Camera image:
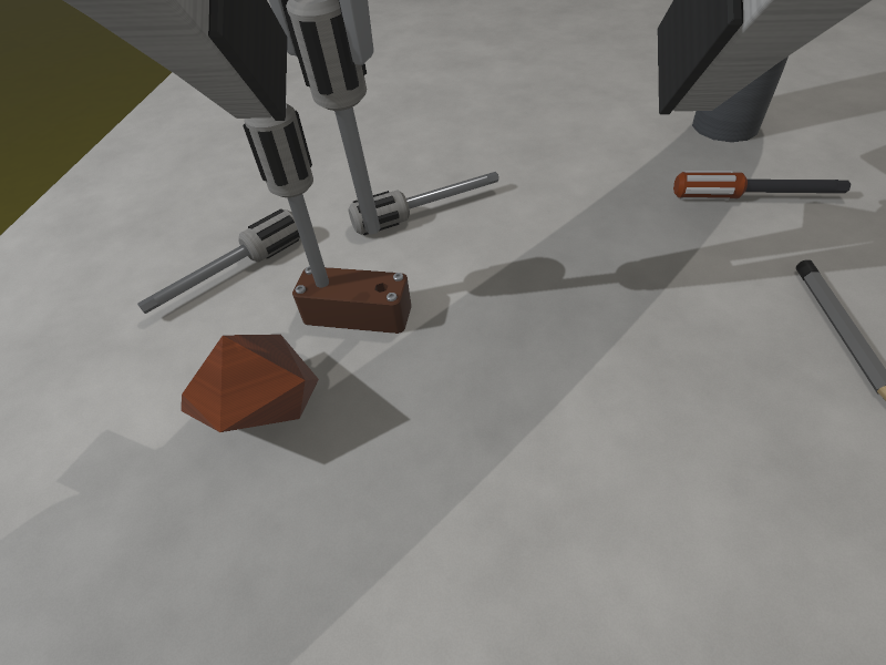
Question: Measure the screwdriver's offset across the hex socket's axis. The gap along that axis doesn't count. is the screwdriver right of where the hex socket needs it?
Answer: yes
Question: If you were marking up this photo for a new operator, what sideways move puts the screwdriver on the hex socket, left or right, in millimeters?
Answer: Left, 1.9 mm
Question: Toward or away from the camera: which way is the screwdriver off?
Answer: Away from the camera
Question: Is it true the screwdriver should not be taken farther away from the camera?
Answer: Yes
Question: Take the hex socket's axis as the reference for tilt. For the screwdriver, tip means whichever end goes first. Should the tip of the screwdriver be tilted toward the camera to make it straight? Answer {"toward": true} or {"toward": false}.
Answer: {"toward": true}
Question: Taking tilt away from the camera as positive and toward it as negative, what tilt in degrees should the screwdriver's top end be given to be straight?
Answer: +5.9°
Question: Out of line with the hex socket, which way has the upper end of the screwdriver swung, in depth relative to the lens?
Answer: Toward the lens
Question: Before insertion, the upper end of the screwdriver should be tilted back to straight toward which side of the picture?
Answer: Right
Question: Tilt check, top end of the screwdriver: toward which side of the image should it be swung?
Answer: Right
